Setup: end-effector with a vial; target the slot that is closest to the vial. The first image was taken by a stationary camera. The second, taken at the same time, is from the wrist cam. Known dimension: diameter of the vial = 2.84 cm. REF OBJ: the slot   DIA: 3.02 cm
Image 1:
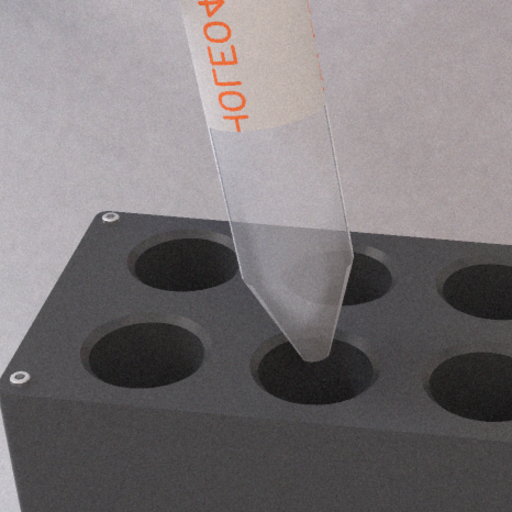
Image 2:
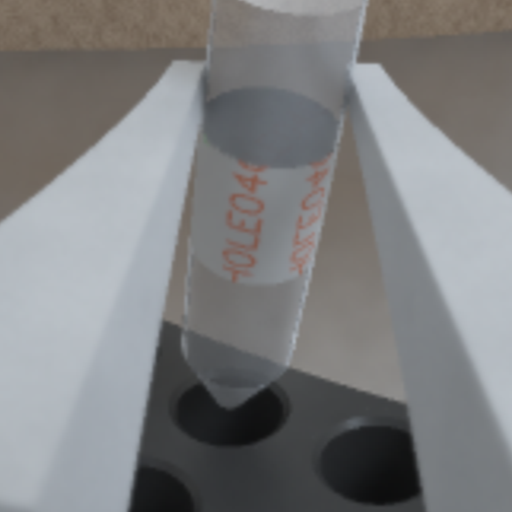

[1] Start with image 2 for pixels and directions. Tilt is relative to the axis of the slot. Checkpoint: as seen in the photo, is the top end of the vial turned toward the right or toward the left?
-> right
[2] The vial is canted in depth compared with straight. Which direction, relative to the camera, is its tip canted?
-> Away from the camera
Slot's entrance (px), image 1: (315,364)
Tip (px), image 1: (315,355)
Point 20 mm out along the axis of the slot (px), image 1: (315,300)
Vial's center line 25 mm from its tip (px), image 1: (297,266)
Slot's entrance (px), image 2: (229,405)
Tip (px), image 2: (228,398)
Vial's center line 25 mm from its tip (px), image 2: (237,346)
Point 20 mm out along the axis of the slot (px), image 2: (228,354)
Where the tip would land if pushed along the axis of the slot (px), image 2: (229,405)
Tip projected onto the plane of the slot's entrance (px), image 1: (315,364)
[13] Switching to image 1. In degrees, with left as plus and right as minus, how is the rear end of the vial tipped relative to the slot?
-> +10°
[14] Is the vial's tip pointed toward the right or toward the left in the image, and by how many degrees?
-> Toward the right, 10°
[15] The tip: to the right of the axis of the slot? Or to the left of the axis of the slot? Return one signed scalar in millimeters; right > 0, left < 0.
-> 0.1
